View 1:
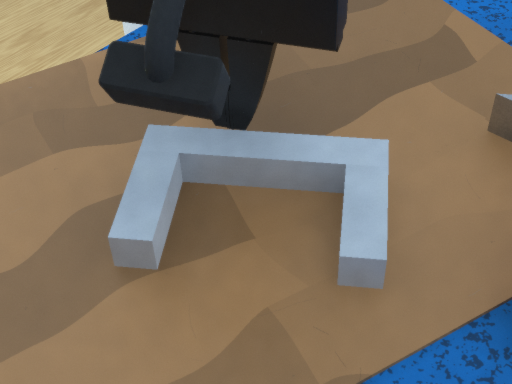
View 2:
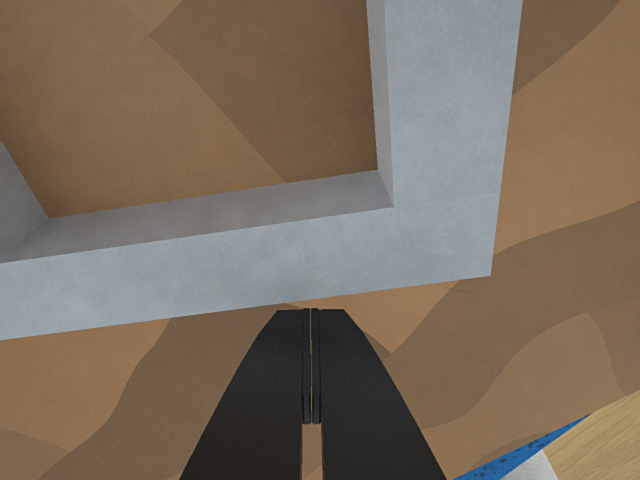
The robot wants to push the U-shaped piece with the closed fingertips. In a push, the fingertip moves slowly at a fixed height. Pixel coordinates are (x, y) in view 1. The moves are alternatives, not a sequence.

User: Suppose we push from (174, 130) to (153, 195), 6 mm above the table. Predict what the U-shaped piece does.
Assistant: It slides, and turns counterclockwise by about 25° (seen from above).

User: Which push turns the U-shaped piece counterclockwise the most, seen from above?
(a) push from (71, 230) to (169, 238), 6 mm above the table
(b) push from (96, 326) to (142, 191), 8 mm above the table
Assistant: (a)

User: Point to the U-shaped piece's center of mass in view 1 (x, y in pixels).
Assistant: (259, 186)
